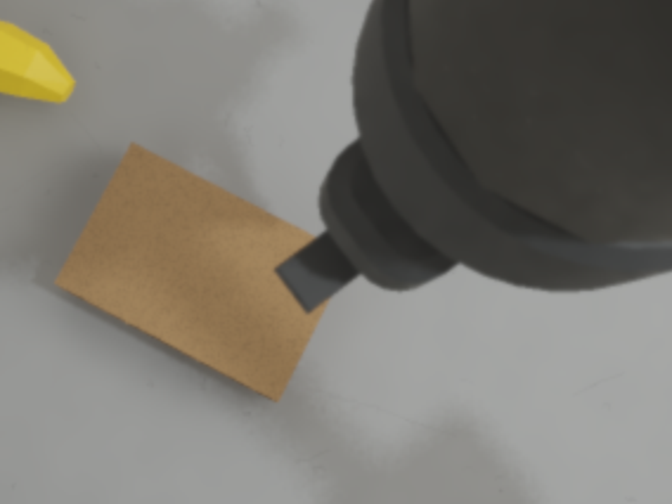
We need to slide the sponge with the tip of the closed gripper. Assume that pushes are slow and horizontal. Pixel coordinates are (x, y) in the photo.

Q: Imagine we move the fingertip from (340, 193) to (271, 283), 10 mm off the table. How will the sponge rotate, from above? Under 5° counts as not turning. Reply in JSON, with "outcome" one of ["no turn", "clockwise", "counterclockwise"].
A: {"outcome": "clockwise"}
